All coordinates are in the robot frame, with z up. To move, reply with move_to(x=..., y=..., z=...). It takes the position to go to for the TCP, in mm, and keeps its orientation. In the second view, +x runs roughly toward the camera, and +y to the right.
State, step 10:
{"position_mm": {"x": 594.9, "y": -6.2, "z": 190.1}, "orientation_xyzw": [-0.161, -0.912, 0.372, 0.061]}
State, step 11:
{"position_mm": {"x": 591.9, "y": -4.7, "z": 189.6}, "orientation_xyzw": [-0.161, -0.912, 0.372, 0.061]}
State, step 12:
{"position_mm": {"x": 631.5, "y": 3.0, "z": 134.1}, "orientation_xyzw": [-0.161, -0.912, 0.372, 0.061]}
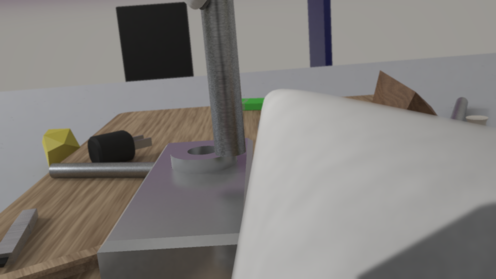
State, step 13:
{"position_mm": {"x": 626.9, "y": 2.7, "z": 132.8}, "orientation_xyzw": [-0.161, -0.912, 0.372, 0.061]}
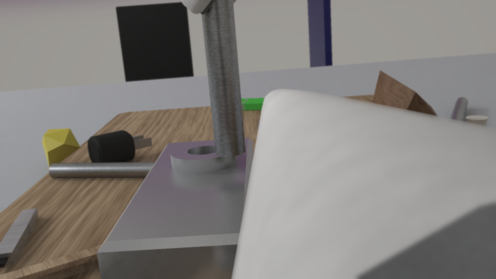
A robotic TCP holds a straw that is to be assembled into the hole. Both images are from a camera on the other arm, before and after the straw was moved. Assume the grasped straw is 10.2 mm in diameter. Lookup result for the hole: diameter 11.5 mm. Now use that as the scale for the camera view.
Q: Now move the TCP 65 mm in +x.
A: move_to(x=691.9, y=2.7, z=132.8)

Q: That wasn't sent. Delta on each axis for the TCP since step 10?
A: {"x": 32.0, "y": 8.9, "z": -57.3}
